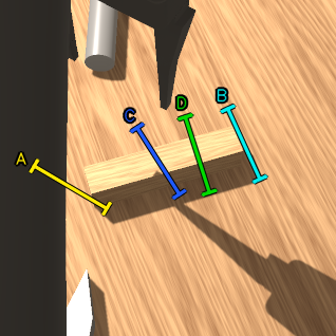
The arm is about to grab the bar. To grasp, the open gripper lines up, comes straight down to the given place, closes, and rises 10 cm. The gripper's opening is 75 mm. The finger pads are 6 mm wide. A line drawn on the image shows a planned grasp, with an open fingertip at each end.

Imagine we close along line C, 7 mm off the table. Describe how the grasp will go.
It's held firmly, and lifts cleanly.
